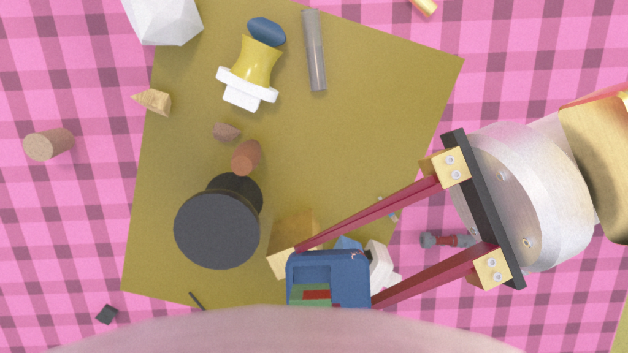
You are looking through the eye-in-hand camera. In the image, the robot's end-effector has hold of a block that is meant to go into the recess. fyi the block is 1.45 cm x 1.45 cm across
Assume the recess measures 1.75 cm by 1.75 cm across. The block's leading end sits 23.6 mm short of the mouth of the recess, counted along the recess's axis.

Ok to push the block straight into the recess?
Yes. It's lined up and straight, so push it straight in.
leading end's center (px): x=311, y=301
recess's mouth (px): x=312, y=284
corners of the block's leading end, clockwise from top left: x=292, y=284, x=329, y=282, x=330, y=319, x=294, y=320
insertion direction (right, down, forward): [0.01, 0.02, 1.00]
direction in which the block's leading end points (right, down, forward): [0.01, 0.02, 1.00]
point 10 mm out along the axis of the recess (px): x=312, y=291
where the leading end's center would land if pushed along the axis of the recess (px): x=312, y=284
